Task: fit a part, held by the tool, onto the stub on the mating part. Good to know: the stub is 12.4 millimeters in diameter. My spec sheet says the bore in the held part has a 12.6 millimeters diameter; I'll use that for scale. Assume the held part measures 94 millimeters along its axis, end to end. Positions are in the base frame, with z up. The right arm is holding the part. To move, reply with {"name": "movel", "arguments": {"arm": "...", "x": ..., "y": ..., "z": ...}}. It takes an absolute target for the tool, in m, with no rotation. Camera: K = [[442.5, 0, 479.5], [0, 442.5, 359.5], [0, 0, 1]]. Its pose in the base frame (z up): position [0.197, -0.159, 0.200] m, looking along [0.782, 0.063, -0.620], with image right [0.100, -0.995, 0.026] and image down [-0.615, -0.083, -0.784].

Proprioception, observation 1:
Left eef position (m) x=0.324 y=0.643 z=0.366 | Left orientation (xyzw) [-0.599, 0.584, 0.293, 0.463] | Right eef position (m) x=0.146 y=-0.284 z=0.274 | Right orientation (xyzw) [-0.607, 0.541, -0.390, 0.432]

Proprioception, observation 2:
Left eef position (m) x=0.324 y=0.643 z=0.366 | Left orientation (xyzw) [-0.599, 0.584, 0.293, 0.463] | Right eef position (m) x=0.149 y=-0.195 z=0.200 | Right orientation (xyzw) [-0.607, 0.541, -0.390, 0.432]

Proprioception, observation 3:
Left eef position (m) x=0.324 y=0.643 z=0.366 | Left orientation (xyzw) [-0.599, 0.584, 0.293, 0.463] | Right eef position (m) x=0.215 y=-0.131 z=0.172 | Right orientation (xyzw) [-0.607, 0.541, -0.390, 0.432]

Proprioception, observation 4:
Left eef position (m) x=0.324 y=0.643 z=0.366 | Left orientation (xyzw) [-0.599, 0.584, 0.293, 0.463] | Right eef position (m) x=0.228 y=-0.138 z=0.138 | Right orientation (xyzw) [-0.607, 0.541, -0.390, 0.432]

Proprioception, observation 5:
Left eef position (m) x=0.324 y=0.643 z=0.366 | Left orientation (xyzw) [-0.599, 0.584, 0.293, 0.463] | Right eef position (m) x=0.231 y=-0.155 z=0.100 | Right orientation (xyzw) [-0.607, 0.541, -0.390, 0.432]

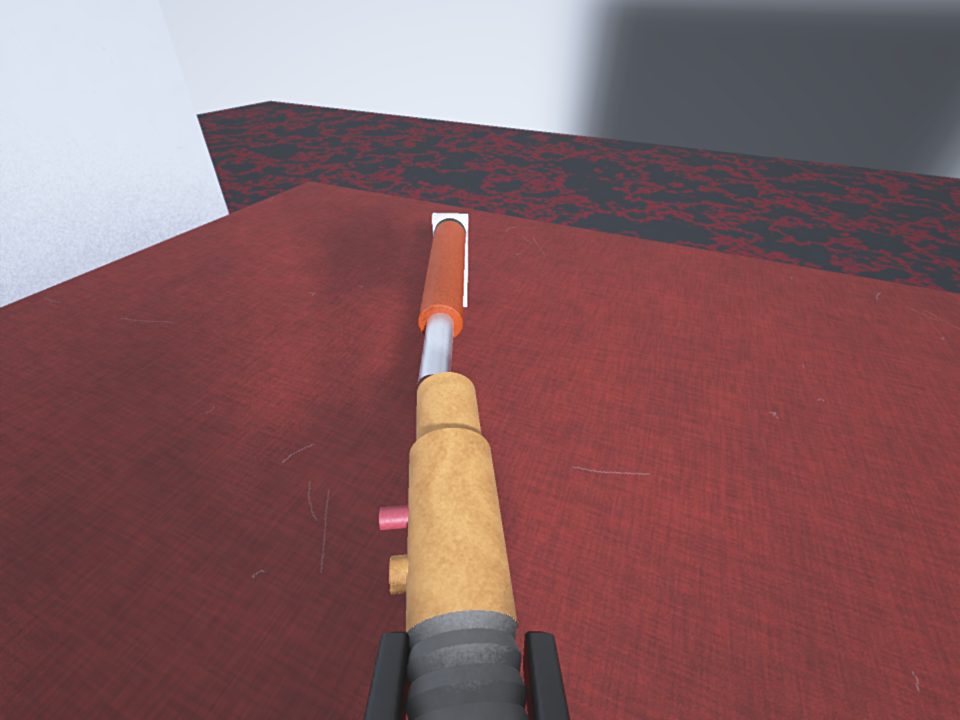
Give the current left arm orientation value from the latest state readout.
[-0.599, 0.584, 0.293, 0.463]
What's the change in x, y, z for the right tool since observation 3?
x=0.016 y=-0.024 z=-0.072
